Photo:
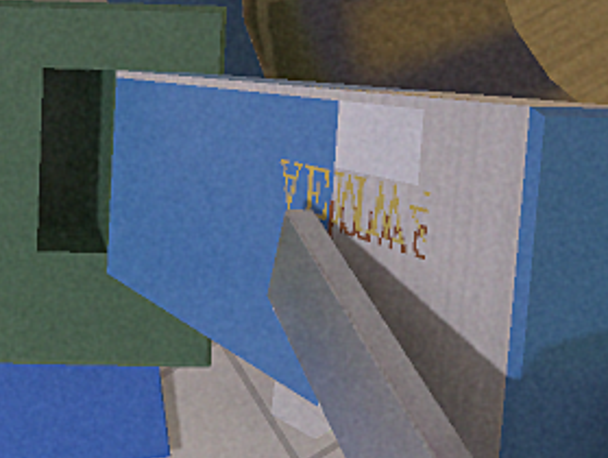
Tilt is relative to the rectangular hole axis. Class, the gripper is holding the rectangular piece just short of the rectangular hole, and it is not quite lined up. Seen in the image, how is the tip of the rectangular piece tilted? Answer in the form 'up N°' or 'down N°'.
up 2°

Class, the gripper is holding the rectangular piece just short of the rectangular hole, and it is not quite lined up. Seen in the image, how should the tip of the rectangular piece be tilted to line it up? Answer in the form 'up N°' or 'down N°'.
down 2°

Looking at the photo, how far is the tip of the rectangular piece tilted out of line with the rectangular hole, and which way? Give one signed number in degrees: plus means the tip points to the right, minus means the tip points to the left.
-12°

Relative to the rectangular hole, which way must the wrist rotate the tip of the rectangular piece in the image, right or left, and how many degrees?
Right, 12 degrees

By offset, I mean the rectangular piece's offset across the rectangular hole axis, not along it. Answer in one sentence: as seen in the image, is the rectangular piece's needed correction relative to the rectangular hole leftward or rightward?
Its needed correction is leftward.

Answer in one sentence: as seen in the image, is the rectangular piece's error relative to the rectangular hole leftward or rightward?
Its error is rightward.

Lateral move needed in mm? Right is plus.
-7.7 mm
